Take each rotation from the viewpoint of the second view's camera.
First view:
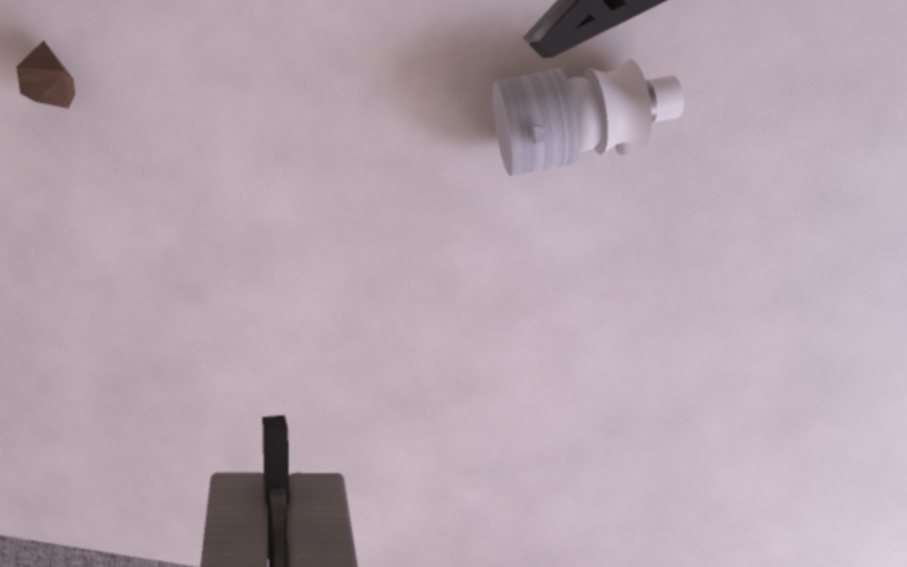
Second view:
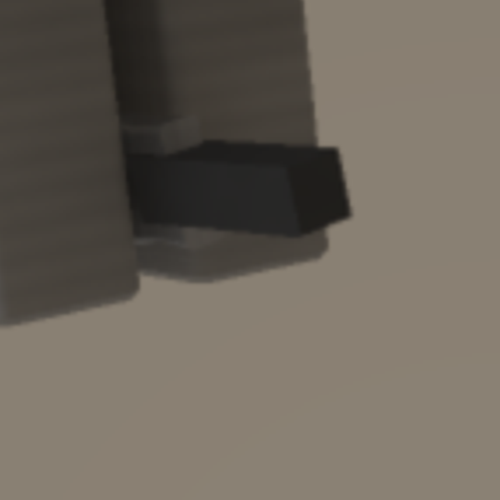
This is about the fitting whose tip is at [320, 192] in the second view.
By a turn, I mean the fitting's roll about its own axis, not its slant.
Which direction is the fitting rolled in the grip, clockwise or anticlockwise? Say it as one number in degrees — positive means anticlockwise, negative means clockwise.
7
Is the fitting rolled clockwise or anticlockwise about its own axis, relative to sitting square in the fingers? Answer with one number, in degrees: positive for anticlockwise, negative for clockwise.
7
